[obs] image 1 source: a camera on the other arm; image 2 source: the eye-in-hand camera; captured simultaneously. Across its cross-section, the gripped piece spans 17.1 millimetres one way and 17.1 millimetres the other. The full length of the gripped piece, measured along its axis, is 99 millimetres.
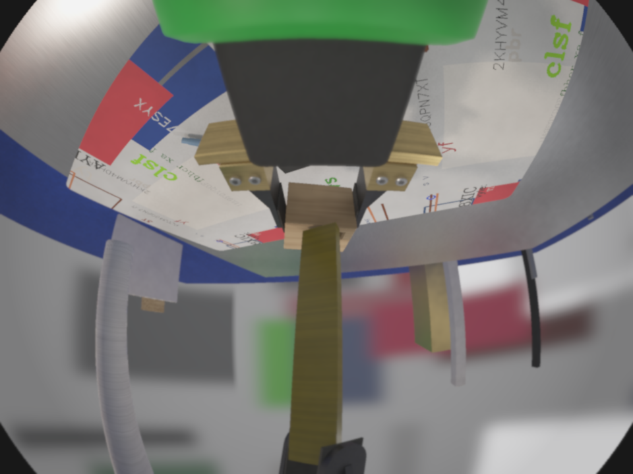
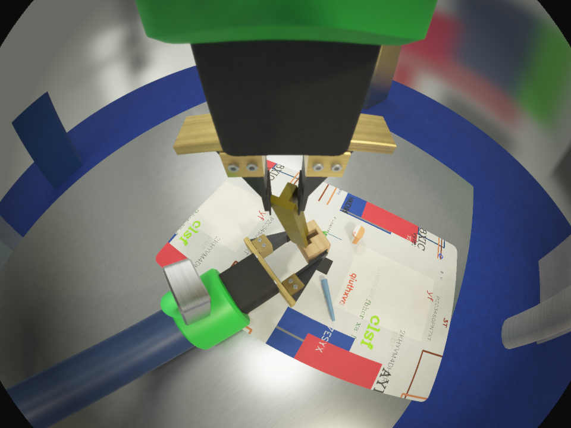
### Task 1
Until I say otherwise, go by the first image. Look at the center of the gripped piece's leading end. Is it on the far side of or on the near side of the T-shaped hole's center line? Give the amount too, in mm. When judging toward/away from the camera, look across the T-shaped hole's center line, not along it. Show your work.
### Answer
The first image: leading end at [325, 236], T-shaped hole at [323, 240]
The second image: leading end at [302, 238], T-shaped hole at [310, 234]
Let g be the gap along the axis, d the offset away from the first image's camera, and s the offset to the right in the first image
s ≈ 1.2 mm
In the first image it looks -1.7 mm out along the axis: 0.88 g + 0.47 d = -1.7
In the second image it looks -7.9 mm across the axis (right is positive): 0.71 d - 0.71 s = -7.9
Solving: g = 3.4 mm, d = -9.9 mm
=> Near side, 9.9 mm
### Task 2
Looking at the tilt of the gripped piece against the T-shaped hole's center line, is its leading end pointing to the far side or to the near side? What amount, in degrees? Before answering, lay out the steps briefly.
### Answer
If it were straight, the gripped piece would be seen about 61° from end-on
It's seen about 52° from end-on
Its tail end leans 61 - 52 = 9° to the near side, so its leading end points to the far side
=> Far side, 9°
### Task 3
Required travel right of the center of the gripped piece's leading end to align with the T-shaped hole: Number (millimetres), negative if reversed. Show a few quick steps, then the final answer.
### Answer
Leading end at [325, 236], T-shaped hole at [323, 240]
Gap along the axis ≈ 3.3 mm
Pushed straight in, it lands at [325, 230]
Its miss has a component of 2.2 px right
Scale that way ≈ 1.9 px/mm
Offset = 2.2 / 1.9 = 1.2 mm
=> -1.2
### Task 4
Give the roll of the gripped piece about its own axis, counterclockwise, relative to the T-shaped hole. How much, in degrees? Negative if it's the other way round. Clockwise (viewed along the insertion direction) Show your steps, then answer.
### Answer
Across its leading end, its midline runs from [310, 240] to [341, 232]
Matched to the T-shaped hole, that would run from [308, 234] to [342, 238]
So it's rolled about 33° counterclockwise
=> 33
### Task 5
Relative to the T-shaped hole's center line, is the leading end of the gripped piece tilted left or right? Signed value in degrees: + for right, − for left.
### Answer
2
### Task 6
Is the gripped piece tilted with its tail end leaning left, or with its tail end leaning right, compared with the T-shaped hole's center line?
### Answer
Left
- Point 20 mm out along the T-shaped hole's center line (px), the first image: [324, 275]
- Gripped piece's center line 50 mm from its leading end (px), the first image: [324, 337]
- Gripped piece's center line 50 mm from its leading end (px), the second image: [296, 221]
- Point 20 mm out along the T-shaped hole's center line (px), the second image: [310, 226]
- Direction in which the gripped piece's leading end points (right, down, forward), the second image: [0.18, 0.38, 0.91]
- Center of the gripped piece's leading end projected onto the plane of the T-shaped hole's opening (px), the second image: [302, 239]
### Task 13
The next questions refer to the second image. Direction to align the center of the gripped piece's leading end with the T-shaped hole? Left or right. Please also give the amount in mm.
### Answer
Right, 8.1 mm
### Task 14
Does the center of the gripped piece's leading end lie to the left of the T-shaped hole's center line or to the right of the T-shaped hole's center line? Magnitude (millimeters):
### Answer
Left, 8.1 mm
